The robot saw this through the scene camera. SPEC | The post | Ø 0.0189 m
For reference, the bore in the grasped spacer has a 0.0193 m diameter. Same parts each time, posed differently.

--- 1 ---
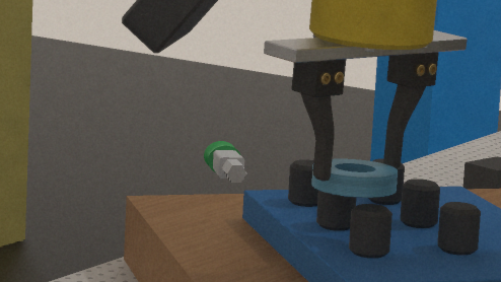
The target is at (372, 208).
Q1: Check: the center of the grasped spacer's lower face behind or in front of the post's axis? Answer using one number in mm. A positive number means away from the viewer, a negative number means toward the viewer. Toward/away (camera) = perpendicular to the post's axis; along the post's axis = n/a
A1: +10.0

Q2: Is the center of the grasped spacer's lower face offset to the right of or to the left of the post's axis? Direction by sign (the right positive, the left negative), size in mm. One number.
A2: -8.9

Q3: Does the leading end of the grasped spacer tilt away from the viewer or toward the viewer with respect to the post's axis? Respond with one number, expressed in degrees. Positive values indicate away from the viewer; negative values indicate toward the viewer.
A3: -1
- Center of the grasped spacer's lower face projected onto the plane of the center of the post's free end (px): (353, 201)

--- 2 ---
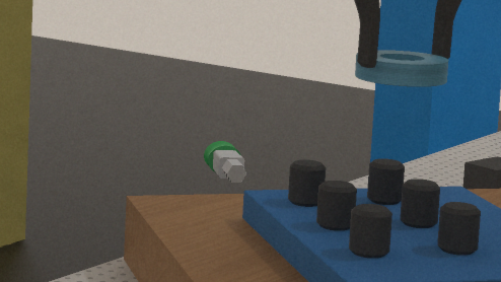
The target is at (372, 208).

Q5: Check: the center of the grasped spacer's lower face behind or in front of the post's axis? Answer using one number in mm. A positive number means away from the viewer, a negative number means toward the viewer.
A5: -29.5

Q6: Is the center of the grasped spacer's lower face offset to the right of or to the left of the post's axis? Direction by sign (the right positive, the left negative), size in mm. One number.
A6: +8.8

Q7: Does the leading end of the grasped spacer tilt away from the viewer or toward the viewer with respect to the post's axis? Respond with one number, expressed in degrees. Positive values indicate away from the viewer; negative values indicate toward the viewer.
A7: 0
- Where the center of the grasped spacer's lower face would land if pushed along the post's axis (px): (390, 226)

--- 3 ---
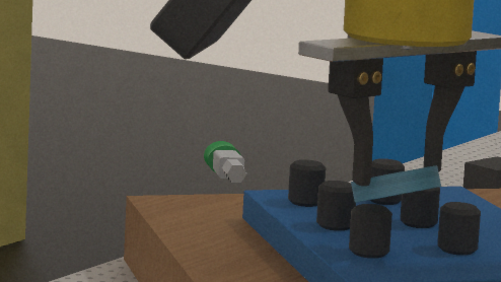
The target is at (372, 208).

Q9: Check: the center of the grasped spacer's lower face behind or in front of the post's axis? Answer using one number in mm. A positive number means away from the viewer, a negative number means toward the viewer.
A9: -10.0

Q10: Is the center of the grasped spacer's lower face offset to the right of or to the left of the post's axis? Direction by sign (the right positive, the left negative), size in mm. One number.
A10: +11.4

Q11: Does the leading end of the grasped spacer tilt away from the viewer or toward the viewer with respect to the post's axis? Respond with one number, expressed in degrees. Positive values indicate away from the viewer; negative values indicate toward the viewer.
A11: -14
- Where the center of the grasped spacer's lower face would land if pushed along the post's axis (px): (396, 215)
